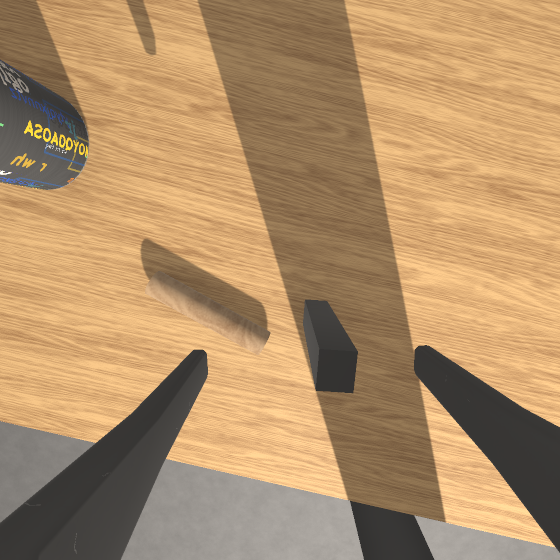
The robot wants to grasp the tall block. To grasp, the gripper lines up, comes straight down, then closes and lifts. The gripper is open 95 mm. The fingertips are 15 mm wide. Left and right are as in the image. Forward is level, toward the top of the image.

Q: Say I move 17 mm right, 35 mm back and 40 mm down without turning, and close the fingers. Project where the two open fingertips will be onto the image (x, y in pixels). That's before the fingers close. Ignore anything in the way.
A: (254, 391) and (412, 388)

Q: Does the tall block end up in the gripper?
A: No.
